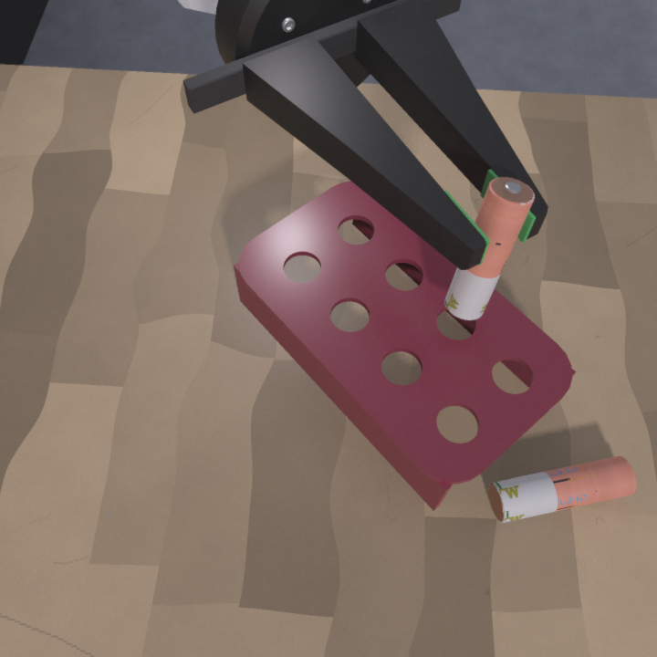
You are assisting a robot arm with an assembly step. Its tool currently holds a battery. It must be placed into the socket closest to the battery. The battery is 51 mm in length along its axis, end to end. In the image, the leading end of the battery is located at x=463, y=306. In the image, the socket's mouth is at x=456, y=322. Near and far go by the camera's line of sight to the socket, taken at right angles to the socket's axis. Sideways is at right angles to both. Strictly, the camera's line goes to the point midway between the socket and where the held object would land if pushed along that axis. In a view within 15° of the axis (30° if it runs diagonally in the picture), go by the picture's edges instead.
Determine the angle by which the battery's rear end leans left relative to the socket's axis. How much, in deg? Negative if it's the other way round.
-2
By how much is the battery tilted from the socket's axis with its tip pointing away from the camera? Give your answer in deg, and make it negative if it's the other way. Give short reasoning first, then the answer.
Tip at x=463, y=306
50 mm back along its center line: x=512, y=189
If it were straight, that would be at x=496, y=219
The difference has a component of 38.1 px farther from the camera
At about 2.57 px/mm, that's 38.1 / 2.57 = 14.8 mm
Its rear end leans asin(14.8 / 50) = 17° that way, so its tip points closer to the camera
So: -17
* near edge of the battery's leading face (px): x=459, y=318
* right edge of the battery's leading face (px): x=482, y=313
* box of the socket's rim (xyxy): [436, 305, 476, 340]
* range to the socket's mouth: 25.4 cm
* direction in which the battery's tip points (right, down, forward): [-0.15, 0.69, 0.71]
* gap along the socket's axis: 10.8 mm
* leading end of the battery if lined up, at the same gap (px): x=461, y=307
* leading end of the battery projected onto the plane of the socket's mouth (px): x=458, y=321
